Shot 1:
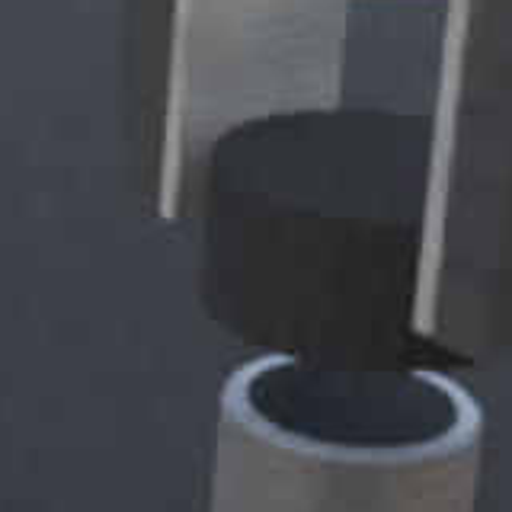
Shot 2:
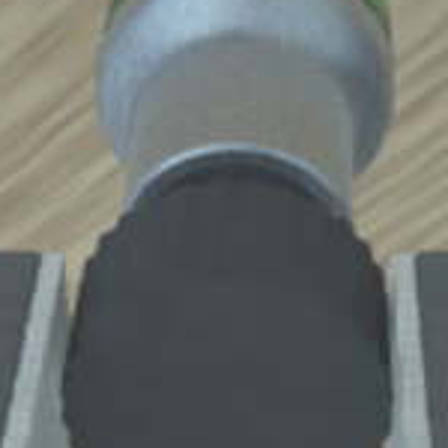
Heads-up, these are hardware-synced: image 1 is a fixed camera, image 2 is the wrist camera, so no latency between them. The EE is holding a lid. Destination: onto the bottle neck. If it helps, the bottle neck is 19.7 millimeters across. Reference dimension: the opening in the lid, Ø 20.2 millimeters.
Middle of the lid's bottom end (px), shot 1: (361, 305)
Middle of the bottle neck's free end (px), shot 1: (351, 401)
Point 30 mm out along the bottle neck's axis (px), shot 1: (389, 33)
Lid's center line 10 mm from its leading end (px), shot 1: (374, 183)
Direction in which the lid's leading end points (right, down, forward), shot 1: [0.00, 0.94, 0.35]
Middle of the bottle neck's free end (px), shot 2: (237, 243)
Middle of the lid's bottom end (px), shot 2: (233, 306)
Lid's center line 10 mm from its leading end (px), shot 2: (228, 395)
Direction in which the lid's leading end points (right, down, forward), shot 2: [0.00, -0.49, 0.87]
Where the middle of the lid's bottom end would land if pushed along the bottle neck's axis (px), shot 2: (237, 243)
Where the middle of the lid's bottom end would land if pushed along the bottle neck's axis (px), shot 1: (352, 401)
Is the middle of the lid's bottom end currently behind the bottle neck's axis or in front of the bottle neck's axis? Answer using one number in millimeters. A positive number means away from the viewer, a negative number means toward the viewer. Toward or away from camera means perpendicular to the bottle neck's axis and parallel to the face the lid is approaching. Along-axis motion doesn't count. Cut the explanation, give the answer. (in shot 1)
0.0
